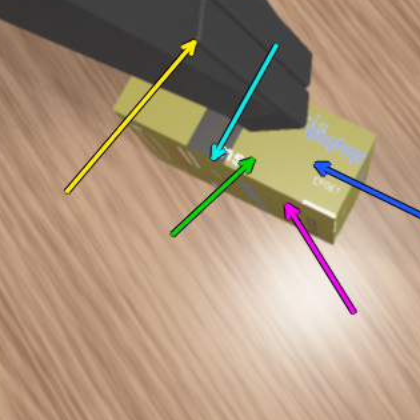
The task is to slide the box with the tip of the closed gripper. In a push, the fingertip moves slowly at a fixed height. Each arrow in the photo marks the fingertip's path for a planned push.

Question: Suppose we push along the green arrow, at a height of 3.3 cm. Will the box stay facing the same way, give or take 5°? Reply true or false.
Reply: true
